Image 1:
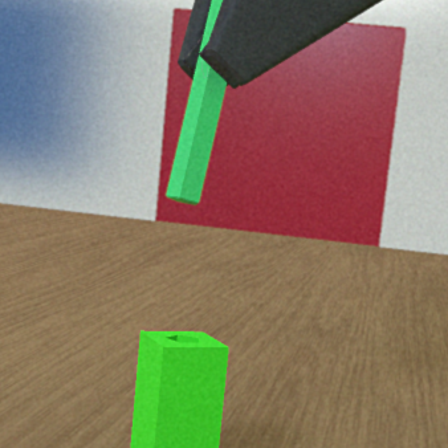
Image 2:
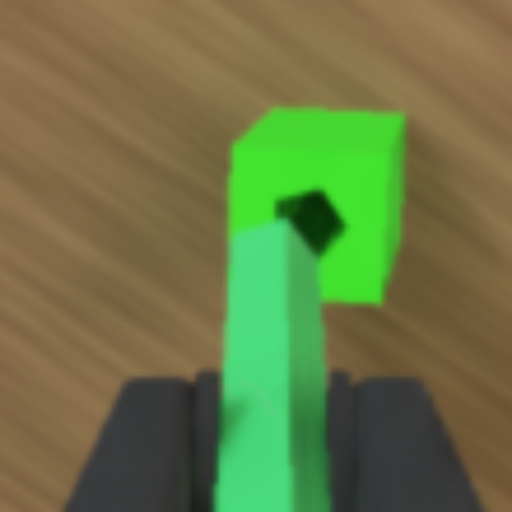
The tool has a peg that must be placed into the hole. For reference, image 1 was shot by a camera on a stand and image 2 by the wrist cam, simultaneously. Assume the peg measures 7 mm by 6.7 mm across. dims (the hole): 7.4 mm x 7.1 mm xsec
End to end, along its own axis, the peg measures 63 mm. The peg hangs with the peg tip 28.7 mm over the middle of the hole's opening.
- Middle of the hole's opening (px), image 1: (183, 339)
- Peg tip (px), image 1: (183, 201)
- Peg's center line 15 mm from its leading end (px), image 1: (200, 129)
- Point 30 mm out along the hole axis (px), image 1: (197, 195)
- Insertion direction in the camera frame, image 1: [-0.10, 0.98, 0.18]
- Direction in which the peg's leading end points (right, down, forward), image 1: [-0.23, 0.97, -0.03]
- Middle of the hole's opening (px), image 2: (307, 225)
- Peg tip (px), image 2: (270, 258)
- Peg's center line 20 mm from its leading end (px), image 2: (270, 380)
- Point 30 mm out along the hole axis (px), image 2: (264, 298)
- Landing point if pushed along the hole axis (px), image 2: (310, 196)
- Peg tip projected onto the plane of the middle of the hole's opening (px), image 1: (170, 338)
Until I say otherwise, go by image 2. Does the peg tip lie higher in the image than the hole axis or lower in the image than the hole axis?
Higher
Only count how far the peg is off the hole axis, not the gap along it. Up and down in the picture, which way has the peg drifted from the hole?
Up
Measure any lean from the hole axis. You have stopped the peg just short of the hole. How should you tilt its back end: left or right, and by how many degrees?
Left, 7°
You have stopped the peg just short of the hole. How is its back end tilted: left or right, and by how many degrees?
Right, 7°
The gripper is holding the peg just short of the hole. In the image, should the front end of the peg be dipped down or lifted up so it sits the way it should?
down
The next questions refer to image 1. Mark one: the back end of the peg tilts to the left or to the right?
right
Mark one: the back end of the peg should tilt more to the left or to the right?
left
